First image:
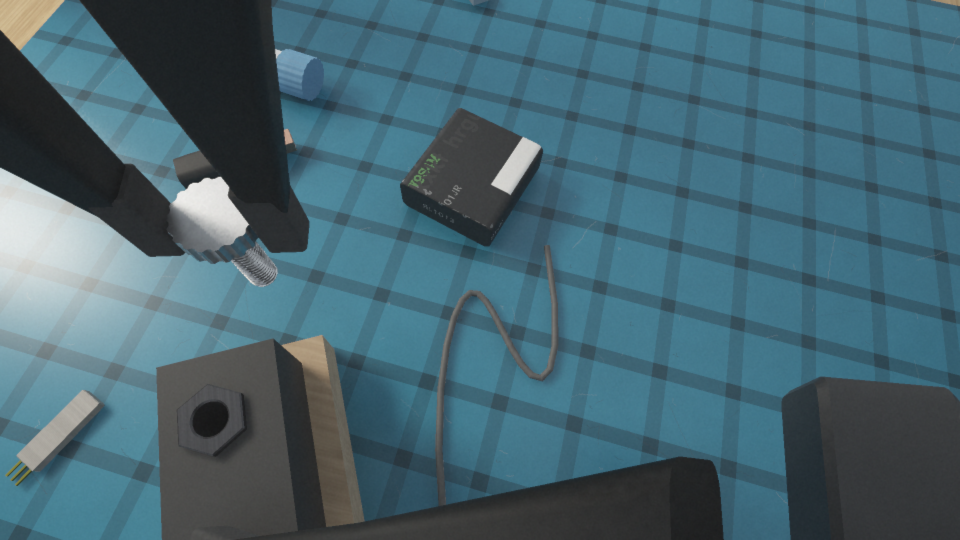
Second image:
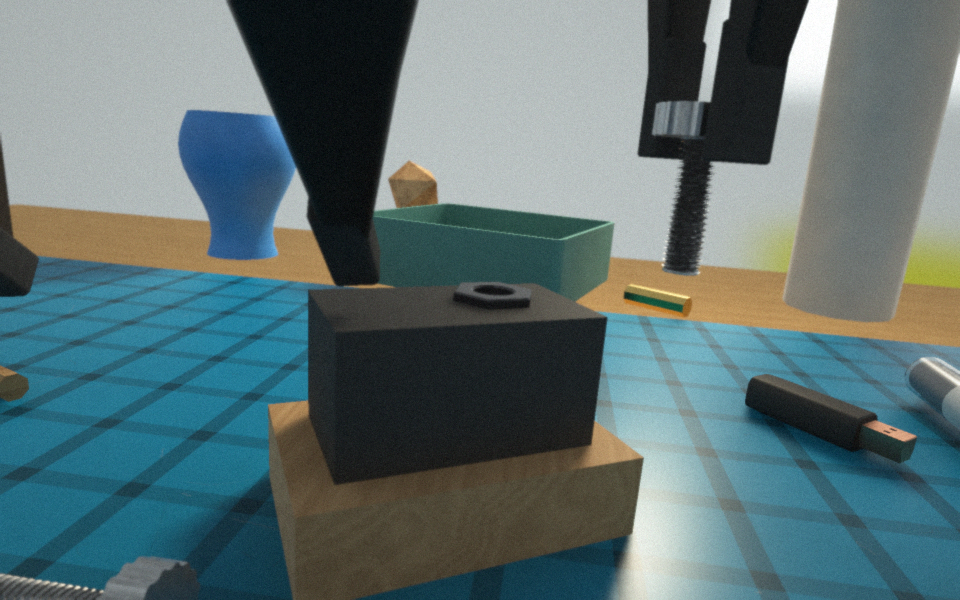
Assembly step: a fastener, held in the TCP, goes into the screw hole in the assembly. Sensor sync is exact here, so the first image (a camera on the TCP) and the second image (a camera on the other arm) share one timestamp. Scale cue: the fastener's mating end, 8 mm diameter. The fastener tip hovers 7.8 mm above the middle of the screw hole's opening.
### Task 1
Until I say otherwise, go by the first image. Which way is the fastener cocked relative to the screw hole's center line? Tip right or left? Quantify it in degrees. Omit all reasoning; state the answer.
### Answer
0°
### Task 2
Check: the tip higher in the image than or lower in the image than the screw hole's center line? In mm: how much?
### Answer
38.3 mm higher
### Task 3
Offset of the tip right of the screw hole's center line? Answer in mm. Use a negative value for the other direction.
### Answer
+10.4
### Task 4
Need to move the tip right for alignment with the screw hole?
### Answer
no
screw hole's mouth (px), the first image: (209, 418)
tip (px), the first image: (263, 274)
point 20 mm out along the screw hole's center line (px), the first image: (171, 406)
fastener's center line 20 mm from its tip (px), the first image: (235, 242)
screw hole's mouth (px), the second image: (493, 290)
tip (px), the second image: (680, 272)
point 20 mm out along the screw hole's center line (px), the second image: (500, 200)
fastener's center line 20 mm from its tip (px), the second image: (694, 176)
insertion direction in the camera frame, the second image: [-0.07, 0.96, 0.25]
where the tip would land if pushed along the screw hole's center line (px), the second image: (674, 307)
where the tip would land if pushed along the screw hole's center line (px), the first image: (273, 285)
